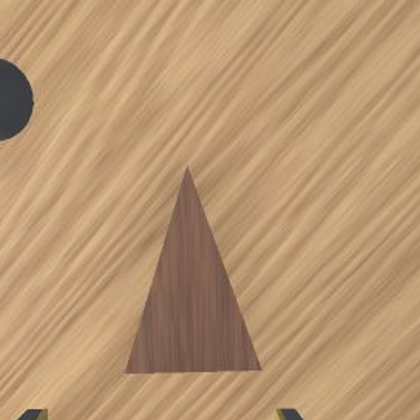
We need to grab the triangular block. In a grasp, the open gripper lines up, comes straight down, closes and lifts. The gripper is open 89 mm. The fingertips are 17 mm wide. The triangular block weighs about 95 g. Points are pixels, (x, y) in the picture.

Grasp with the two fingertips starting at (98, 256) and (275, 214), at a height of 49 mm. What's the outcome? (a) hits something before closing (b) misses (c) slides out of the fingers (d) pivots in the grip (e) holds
b
